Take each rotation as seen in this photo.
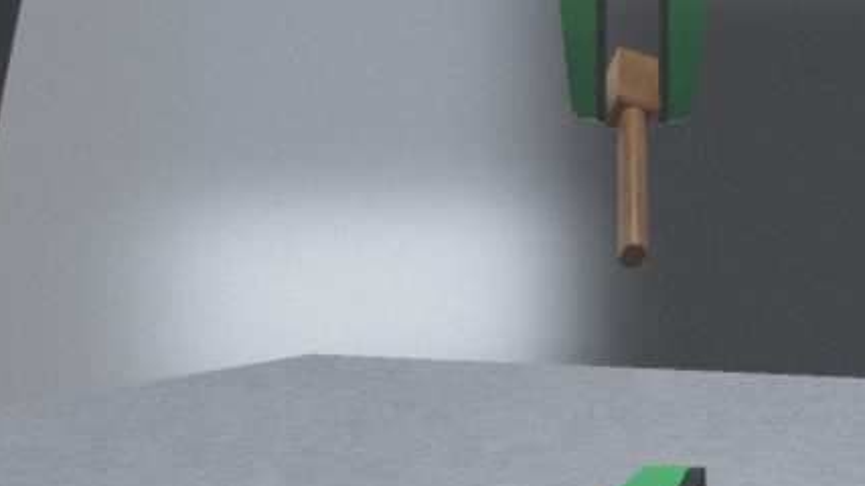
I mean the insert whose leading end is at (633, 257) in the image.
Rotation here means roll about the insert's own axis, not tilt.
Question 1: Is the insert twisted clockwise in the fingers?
Yes
